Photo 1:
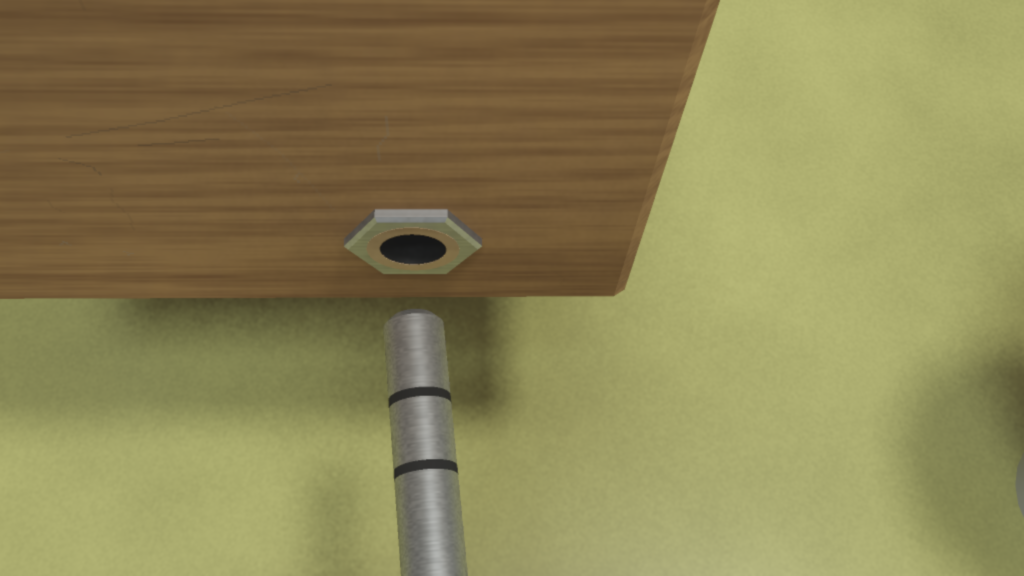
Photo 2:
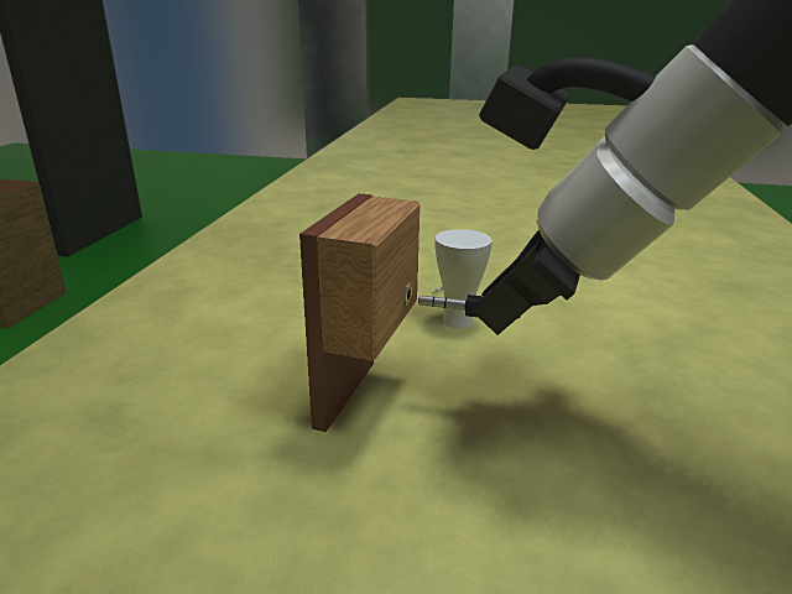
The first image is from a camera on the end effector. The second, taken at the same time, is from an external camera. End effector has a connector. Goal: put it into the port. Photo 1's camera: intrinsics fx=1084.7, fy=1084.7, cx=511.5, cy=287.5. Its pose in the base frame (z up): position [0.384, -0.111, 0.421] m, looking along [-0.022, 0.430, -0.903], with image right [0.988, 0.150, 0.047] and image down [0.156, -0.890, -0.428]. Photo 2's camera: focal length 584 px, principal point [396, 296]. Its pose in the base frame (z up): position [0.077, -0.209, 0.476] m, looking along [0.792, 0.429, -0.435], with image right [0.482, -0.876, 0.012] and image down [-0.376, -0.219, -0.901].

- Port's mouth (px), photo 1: [413, 249]
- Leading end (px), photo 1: [412, 317]
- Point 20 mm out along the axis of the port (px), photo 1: [410, 430]
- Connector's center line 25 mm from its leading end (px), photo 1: [432, 554]
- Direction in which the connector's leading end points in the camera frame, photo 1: [-0.12, -0.90, 0.43]
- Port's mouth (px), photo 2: [408, 294]
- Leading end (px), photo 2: [418, 300]
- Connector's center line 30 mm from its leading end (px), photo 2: [466, 305]
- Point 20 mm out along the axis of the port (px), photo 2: [439, 299]
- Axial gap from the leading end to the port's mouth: 6.7 mm
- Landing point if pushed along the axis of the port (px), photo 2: [408, 298]
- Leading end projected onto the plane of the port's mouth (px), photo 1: [413, 261]
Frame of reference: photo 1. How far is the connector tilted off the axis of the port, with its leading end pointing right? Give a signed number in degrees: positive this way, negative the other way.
-5
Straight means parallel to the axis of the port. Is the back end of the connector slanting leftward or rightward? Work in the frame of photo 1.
It slants rightward.
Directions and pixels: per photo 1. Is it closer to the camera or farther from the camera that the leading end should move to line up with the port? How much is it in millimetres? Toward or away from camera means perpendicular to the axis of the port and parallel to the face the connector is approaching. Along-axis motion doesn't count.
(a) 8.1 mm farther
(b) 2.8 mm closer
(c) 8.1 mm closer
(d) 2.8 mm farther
b
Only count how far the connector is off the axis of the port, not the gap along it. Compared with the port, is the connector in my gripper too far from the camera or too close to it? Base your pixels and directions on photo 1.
It's too far from the camera.
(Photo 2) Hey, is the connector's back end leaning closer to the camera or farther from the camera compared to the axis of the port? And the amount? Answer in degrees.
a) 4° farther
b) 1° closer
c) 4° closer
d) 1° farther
a
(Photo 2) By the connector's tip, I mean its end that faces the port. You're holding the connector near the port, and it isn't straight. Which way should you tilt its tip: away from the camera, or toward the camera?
away
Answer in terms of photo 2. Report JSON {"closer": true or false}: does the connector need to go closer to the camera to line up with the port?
{"closer": true}
